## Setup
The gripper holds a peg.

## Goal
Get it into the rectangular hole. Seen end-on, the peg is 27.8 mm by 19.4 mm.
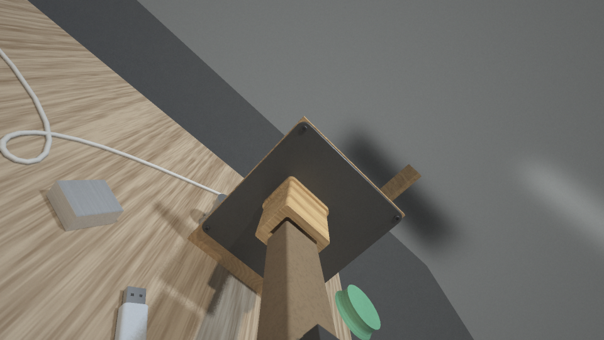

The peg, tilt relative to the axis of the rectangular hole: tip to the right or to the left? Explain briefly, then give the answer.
Tip at x=292, y=242
50 mm back along its center line: x=295, y=293
If it were straight, that would be at x=286, y=299
The difference has a component of 8.2 px to the right
At about 2.03 px/mm, that's 8.2 / 2.03 = 4.0 mm
Its back end leans asin(4.0 / 50) = 5° that way, so its tip points to the left
Final answer: left

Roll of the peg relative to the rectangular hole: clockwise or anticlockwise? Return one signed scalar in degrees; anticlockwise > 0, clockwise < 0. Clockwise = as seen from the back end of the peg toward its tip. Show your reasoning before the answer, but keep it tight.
Across its tip, its midline runs from x=283, y=251 to x=301, y=233
Matched to the rectangular hole, that would run from x=283, y=251 to x=301, y=233
So it's rolled about 0°
Final answer: 0

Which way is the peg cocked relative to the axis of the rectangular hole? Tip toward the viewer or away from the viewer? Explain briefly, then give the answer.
Tip at x=292, y=242
50 mm back along its center line: x=295, y=293
If it were straight, that would be at x=286, y=299
The difference has a component of 6.6 px toward the viewer
At about 1.64 px/mm, that's 6.6 / 1.64 = 4.0 mm
Its back end leans asin(4.0 / 50) = 5° that way, so its tip points away from the viewer
Final answer: away
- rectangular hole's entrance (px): x=292, y=238
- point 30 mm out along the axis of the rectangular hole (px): x=289, y=267
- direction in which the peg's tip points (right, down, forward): [-0.06, -0.25, 0.97]
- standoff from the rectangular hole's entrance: 4.6 mm
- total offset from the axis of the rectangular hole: 0.1 mm
